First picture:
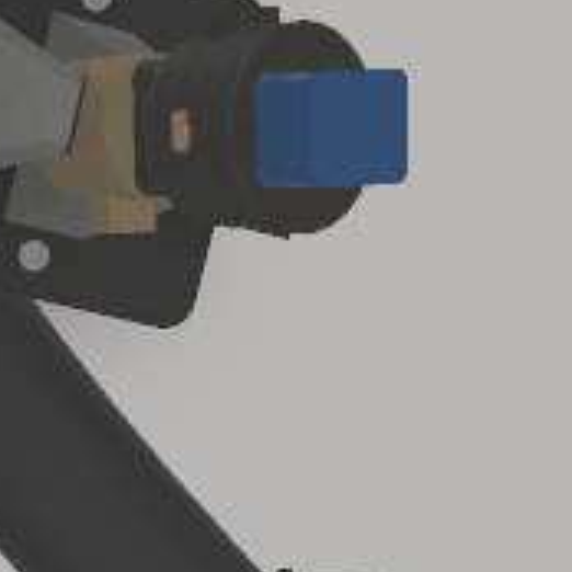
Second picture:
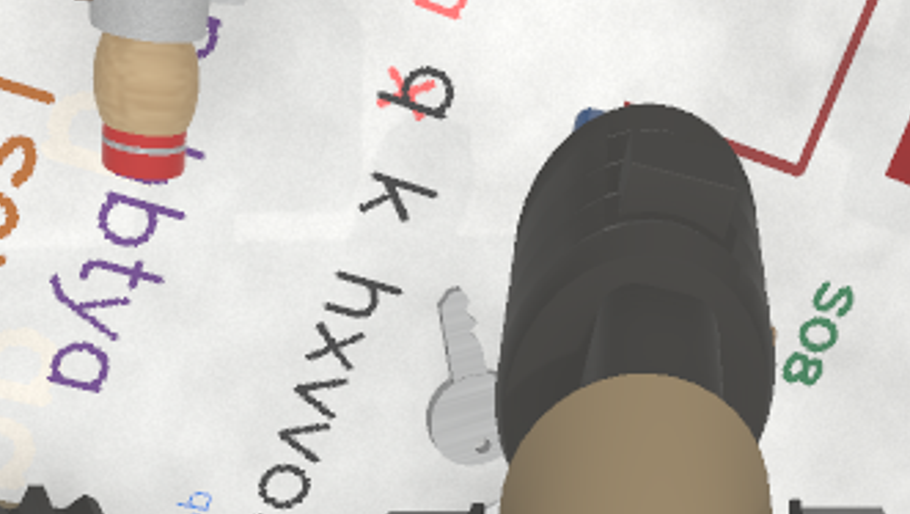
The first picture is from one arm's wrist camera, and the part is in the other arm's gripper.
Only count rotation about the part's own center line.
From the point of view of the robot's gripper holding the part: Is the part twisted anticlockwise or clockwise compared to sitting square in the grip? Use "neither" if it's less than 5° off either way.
clockwise

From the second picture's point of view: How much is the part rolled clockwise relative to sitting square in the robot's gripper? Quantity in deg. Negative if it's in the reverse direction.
+16

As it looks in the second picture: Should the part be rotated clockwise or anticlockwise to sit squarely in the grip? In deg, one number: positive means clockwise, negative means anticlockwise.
-16

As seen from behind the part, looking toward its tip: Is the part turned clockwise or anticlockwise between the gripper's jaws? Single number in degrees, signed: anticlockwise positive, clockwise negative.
-16

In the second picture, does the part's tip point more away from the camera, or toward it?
away
